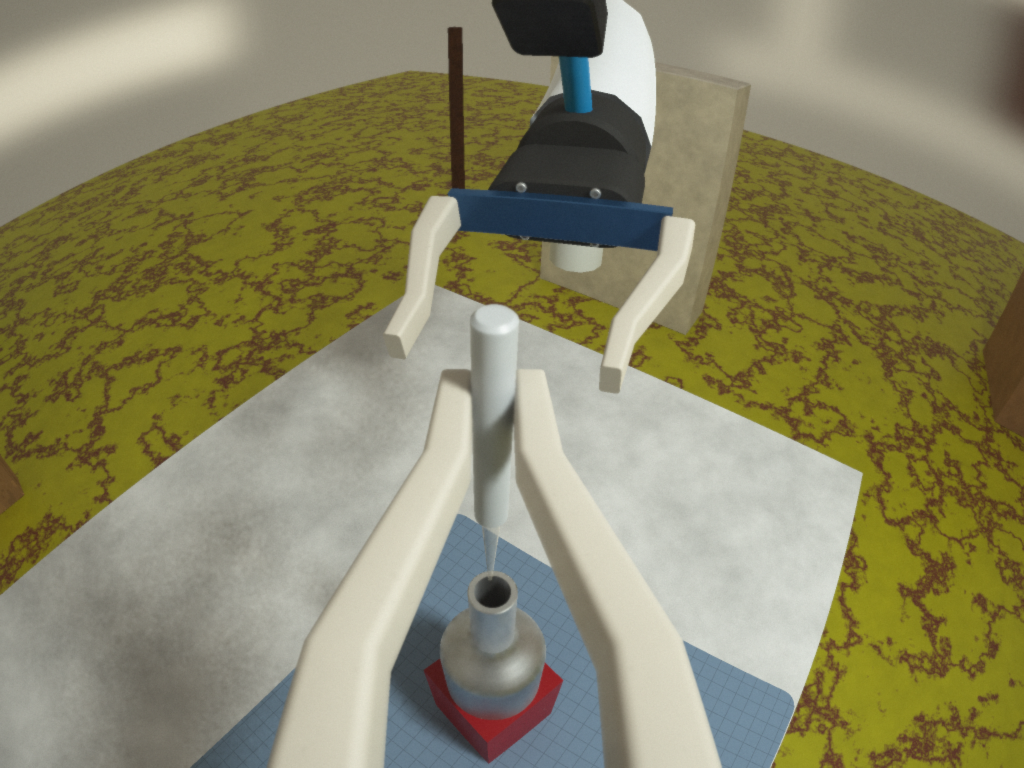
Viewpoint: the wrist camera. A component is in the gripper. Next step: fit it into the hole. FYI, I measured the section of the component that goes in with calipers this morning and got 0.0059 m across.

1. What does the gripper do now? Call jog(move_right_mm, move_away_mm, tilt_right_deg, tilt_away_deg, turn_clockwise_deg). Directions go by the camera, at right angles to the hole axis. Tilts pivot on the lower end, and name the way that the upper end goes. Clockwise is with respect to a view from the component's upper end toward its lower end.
jog(0.8, 0.6, -1, 1, 0)
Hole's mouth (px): [492, 591]
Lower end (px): [490, 578]
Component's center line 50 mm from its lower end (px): [491, 494]
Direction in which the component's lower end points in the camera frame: [-0.02, 0.74, 0.67]
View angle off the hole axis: 27°
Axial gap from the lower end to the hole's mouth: 11 mm
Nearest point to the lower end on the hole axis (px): [492, 577]
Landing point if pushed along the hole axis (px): [490, 593]
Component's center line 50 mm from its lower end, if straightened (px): [489, 491]
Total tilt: 1°
